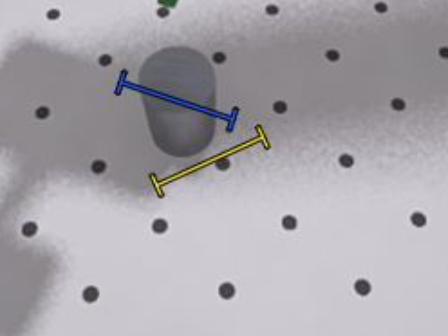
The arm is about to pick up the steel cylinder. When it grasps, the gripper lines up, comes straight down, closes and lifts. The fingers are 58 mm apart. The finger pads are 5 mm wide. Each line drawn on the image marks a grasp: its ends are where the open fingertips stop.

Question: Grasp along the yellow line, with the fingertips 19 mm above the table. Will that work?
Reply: No
